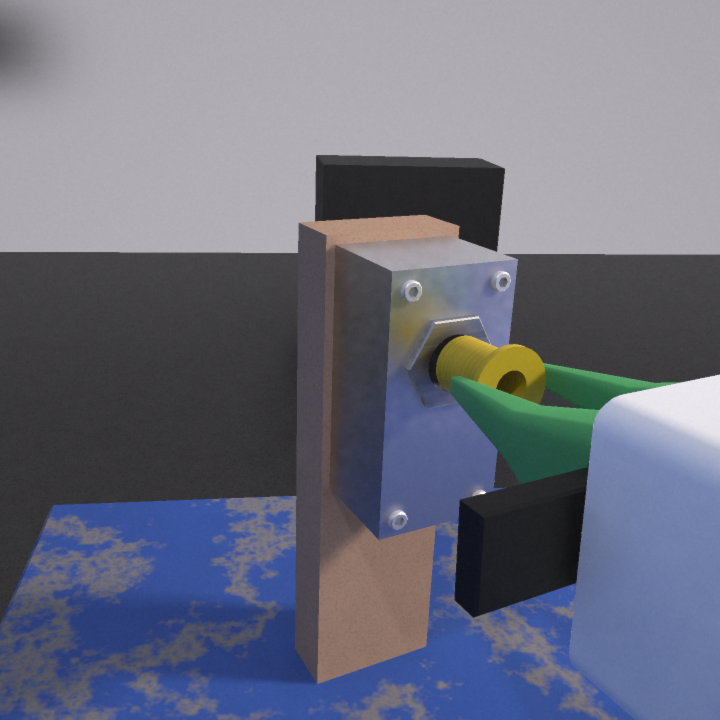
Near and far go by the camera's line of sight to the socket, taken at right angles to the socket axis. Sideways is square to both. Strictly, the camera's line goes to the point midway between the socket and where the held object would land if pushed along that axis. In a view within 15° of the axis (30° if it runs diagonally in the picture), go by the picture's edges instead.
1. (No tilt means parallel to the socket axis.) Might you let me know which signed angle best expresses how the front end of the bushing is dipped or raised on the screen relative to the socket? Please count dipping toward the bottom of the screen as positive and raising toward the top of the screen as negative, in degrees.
+3°

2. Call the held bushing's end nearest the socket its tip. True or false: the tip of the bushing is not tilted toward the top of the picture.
True

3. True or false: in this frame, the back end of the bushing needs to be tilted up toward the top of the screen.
False

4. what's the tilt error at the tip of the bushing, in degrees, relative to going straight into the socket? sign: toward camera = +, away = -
-2°

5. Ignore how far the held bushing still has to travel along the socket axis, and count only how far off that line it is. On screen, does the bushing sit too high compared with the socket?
Yes

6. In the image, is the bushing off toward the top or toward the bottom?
Top
